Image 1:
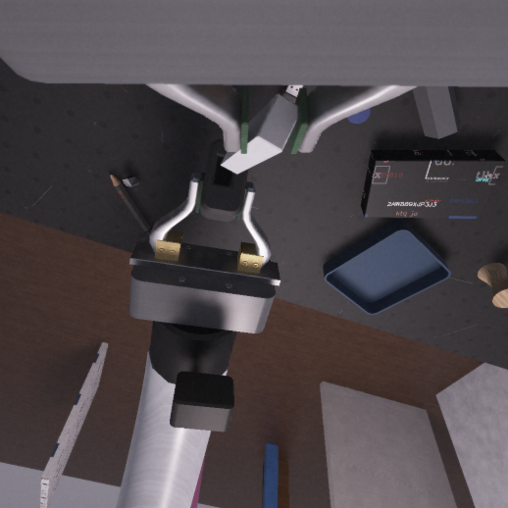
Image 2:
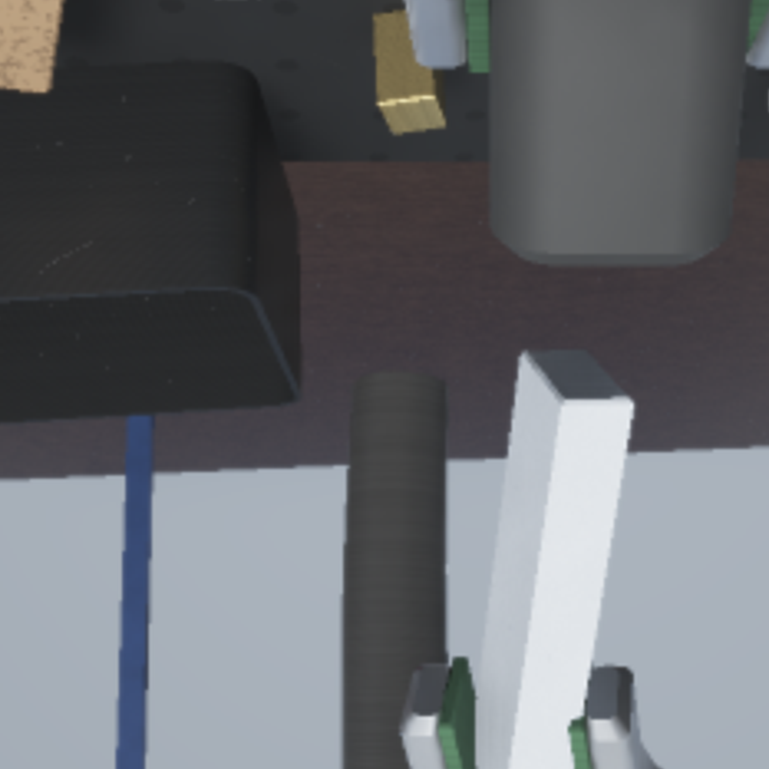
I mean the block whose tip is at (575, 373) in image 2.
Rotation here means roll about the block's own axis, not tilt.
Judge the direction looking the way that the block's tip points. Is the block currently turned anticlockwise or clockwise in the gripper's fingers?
Clockwise
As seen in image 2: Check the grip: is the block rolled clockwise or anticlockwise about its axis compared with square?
Anticlockwise
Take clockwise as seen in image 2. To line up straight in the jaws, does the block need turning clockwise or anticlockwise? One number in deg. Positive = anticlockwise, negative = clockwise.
-27
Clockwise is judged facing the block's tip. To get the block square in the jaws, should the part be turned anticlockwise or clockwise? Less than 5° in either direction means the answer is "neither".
Clockwise
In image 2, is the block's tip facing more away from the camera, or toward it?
Toward
